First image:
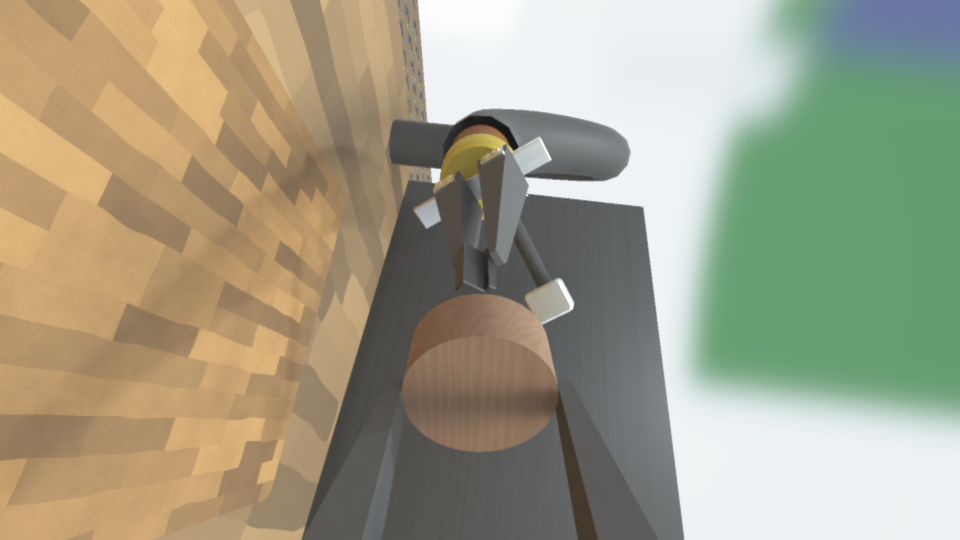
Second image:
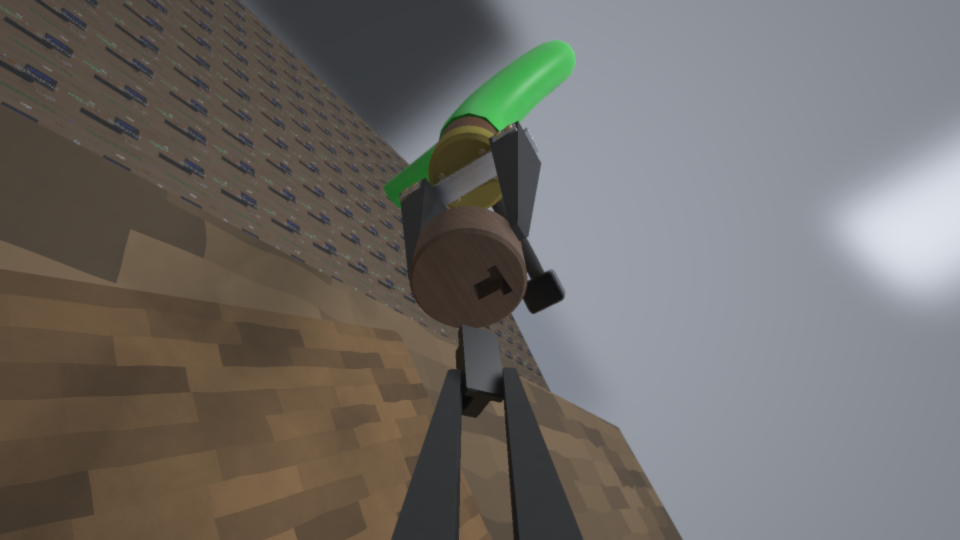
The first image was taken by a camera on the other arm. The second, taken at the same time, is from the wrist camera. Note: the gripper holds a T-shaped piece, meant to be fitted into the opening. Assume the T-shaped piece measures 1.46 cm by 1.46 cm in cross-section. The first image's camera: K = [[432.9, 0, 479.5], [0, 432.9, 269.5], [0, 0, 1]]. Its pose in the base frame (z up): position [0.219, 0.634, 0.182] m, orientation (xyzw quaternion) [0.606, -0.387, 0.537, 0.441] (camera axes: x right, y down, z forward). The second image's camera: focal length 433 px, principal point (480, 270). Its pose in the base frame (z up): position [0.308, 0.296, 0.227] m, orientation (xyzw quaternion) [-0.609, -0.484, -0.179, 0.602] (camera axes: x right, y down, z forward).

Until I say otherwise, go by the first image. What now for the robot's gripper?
Swing the T-shaped piece's tail end 9.6 degrees away from the viewer, pivoting on its tip. Roll it 32.9 degrees clockwise, as seen from its tail end. Shift the T-shaped piece 0.99 cm to the right and 0.17 cm away from the viewer. Then guide it straight in.
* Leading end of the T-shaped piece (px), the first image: (473, 292)
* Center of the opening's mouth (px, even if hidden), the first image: (498, 336)
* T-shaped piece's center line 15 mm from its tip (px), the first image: (473, 271)
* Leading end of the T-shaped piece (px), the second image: (471, 340)
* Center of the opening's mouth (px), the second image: (488, 286)
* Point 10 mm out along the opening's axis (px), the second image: (489, 298)
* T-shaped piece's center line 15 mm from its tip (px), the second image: (474, 371)
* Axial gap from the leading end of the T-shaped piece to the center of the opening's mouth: 2.91 cm
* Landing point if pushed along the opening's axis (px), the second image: (471, 298)
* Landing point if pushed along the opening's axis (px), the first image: (472, 333)
